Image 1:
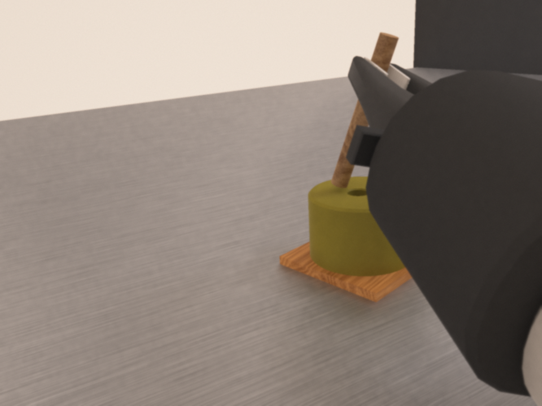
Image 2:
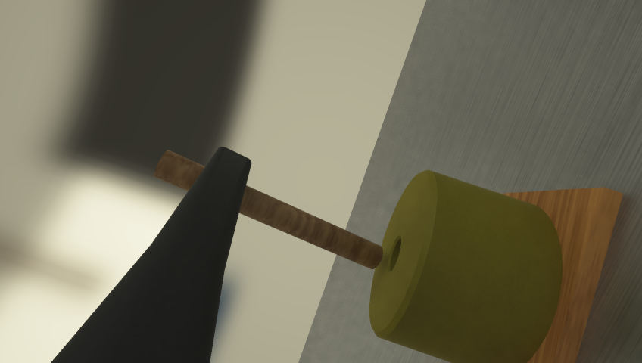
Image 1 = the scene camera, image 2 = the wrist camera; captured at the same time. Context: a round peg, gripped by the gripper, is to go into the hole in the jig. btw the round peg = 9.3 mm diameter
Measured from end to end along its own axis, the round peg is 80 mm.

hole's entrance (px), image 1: [358, 192]
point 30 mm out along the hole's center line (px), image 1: [358, 137]
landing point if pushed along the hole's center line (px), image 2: [385, 260]
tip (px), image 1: [339, 183]
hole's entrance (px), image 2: [394, 254]
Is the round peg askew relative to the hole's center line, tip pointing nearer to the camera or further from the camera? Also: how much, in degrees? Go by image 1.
further, 6 deg
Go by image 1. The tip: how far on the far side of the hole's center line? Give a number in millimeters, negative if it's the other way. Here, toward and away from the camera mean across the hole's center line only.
+3
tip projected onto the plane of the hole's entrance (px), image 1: [339, 190]
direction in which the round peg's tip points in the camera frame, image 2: [0.87, 0.42, 0.26]
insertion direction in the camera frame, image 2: [0.95, 0.32, -0.04]
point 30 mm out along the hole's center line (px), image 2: [311, 225]
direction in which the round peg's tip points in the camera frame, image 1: [-0.23, 0.86, 0.46]
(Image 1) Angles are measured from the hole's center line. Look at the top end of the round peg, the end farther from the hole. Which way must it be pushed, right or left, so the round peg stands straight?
Left
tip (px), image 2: [375, 257]
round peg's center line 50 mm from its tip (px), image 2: [251, 202]
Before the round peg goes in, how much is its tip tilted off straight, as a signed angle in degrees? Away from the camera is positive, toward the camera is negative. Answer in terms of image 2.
+18°
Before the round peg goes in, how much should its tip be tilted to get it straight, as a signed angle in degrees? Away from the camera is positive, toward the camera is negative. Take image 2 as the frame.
-18°
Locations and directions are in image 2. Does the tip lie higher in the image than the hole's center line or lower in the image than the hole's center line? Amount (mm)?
lower, 3 mm
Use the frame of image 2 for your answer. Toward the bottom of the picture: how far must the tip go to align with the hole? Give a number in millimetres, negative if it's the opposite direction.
-3
